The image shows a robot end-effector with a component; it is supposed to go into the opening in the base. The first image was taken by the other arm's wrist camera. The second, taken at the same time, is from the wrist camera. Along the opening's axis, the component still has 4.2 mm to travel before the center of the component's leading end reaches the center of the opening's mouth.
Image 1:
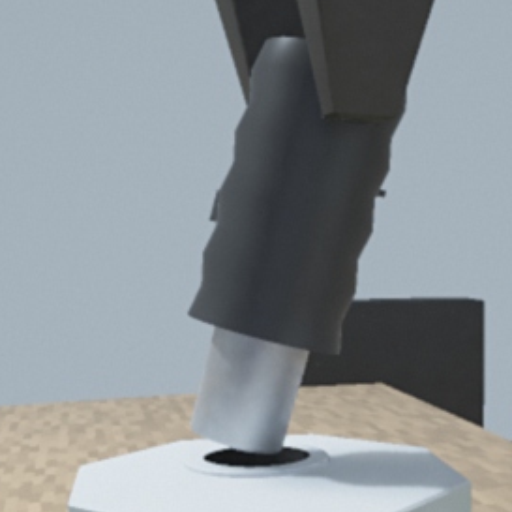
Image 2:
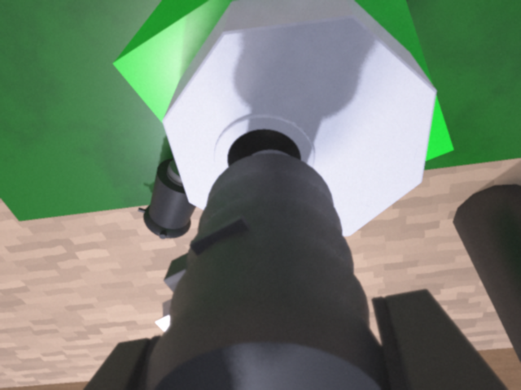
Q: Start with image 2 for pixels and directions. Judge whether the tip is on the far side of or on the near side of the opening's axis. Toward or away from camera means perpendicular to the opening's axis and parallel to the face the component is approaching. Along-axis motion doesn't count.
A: far side
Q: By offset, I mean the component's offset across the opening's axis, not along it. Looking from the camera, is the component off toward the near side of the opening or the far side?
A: Far side
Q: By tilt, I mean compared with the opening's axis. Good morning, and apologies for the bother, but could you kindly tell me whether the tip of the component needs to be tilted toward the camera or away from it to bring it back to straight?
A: Toward
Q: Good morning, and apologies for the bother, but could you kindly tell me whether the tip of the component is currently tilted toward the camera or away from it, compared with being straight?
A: Away
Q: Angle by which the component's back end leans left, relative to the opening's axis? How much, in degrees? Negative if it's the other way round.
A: 0
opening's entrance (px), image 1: (256, 455)
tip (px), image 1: (235, 439)
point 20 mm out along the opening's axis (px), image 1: (253, 364)
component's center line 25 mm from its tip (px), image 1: (265, 327)
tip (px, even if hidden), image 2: (270, 180)
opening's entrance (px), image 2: (264, 161)
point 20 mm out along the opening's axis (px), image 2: (262, 202)
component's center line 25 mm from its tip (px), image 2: (269, 216)
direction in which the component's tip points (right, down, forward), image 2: [0.03, -0.41, 0.91]
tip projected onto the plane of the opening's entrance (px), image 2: (270, 172)
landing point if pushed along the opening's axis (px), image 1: (236, 458)
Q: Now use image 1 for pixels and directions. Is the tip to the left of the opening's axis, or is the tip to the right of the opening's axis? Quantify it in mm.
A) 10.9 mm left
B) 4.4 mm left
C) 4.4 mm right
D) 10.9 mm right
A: B
